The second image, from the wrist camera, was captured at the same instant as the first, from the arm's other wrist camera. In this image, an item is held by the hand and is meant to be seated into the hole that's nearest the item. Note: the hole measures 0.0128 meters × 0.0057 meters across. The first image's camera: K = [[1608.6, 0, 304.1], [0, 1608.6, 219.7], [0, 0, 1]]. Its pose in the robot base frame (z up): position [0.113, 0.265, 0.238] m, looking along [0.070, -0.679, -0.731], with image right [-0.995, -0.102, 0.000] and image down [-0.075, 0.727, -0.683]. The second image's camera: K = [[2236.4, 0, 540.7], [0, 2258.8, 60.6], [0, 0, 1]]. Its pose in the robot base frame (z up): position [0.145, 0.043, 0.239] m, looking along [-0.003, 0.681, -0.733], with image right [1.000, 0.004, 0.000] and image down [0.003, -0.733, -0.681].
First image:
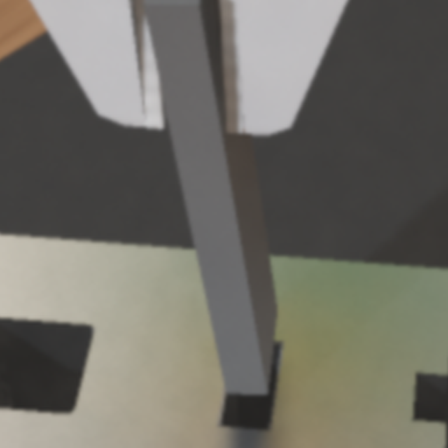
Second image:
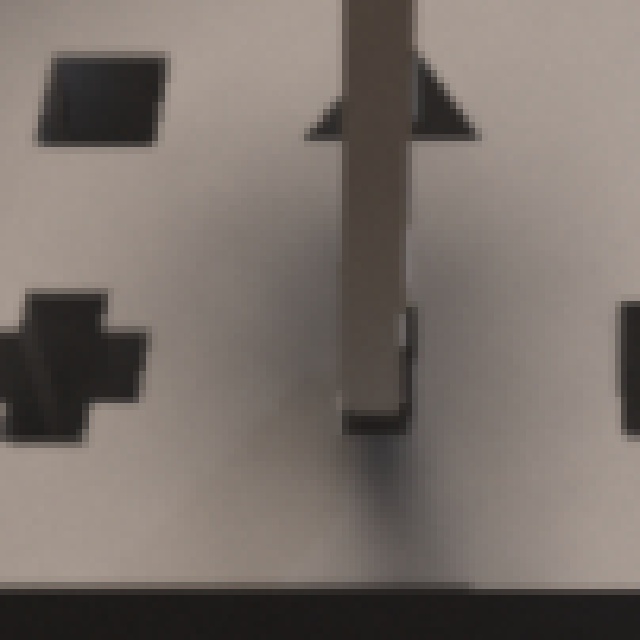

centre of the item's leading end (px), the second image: (373, 354)
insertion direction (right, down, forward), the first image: [0.00, 0.68, 0.73]
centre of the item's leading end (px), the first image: (252, 350)
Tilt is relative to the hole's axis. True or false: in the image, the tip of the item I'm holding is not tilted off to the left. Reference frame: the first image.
True
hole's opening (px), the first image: (251, 382)
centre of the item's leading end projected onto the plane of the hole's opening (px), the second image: (376, 383)
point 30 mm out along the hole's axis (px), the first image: (244, 208)
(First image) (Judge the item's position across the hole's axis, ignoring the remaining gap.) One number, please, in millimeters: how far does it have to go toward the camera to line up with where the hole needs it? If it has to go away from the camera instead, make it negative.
+1.6 mm
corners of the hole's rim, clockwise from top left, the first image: (234, 338), (281, 342), (269, 428), (219, 424)
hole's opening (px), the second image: (377, 366)
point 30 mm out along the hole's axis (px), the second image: (355, 125)
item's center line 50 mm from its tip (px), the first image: (198, 54)
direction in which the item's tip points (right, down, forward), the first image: [0.07, 0.61, 0.79]
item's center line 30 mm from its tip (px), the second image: (380, 77)
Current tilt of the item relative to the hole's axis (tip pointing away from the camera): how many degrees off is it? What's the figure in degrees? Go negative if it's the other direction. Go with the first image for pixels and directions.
5
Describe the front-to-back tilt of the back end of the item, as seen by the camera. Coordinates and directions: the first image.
Leaning toward the camera
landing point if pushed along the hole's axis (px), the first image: (253, 371)
